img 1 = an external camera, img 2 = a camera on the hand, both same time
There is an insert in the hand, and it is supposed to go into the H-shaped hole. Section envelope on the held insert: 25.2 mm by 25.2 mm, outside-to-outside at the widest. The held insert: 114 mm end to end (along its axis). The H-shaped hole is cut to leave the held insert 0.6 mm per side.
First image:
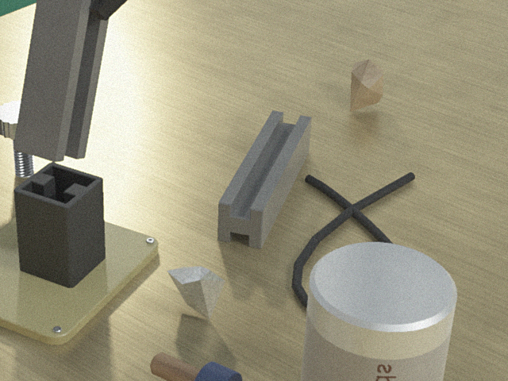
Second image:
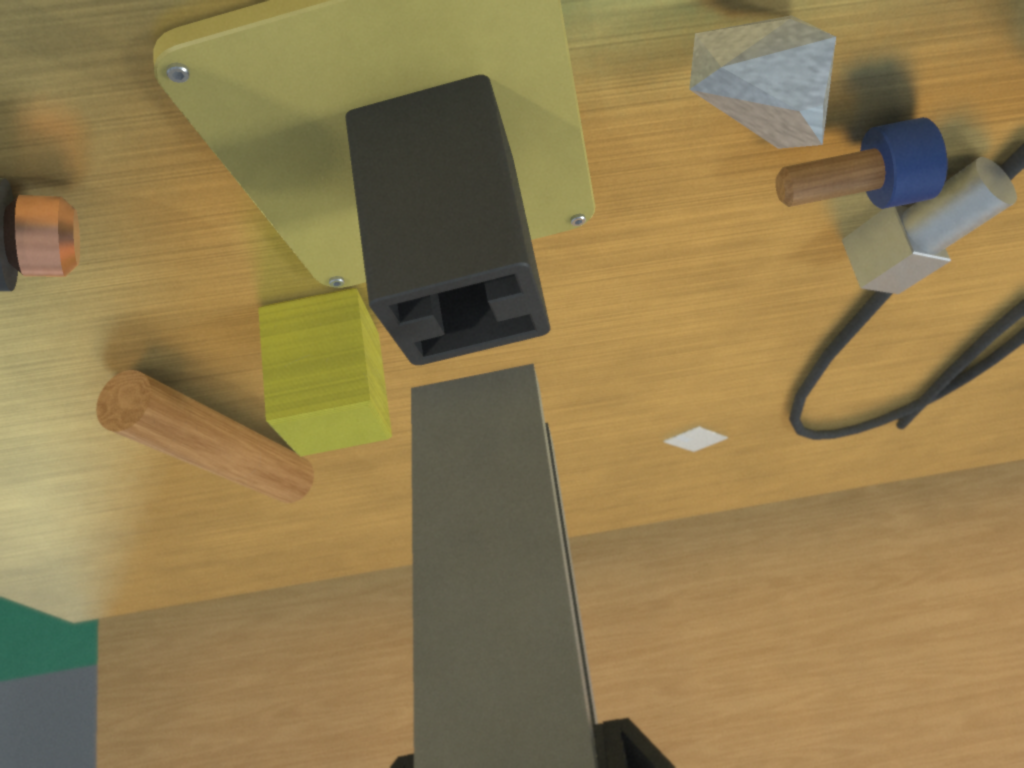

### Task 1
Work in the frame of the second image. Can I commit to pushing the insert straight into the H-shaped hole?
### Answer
Not yet. Tilt the insert's back end 3.6 degrees right and 21.3 degrees away from the camera, pivoting on its tip. Twist it 2.5 degrees counterclockwise, as seen from its back end. Move the insert 0.0060 m toward the camera. Then slide it straight in.
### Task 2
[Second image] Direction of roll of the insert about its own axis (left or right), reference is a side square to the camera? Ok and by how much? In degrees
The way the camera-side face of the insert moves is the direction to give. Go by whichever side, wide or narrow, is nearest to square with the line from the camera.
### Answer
Left, 8.6 degrees
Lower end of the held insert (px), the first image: (49, 154)
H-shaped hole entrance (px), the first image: (58, 183)
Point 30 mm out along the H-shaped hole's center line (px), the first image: (56, 131)
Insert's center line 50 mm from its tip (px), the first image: (66, 53)
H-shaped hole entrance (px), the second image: (465, 319)
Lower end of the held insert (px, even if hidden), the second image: (485, 415)
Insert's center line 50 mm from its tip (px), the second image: (504, 627)
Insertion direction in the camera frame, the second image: [-0.17, -0.90, 0.40]
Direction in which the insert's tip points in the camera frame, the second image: [-0.09, -0.70, 0.71]
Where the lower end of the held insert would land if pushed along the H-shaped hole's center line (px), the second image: (470, 332)
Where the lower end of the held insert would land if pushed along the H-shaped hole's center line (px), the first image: (51, 189)
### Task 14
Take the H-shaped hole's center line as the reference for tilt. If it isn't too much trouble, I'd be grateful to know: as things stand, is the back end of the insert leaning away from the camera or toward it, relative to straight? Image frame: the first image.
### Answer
Away
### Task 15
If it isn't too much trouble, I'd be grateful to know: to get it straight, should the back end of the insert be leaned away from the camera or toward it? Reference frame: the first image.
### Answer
Toward
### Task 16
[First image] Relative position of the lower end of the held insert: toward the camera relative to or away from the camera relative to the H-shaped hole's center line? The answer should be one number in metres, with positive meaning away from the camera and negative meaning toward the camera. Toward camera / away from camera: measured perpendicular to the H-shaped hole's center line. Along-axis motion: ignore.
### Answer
-0.0046
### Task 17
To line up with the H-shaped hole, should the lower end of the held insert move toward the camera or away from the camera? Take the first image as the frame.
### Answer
Away
